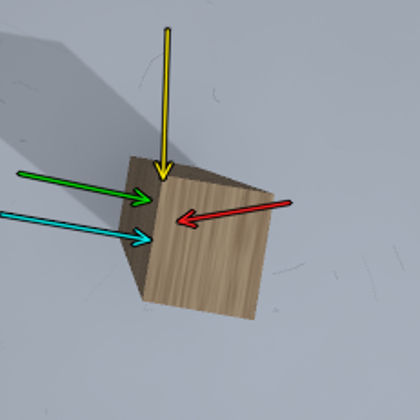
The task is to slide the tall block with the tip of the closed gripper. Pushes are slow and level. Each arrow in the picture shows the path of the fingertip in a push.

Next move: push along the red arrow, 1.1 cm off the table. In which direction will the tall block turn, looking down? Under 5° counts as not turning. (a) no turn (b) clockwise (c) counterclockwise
b

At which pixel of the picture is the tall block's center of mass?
(177, 218)

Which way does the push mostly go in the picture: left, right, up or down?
left

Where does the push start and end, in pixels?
From (289, 202) to (179, 221)
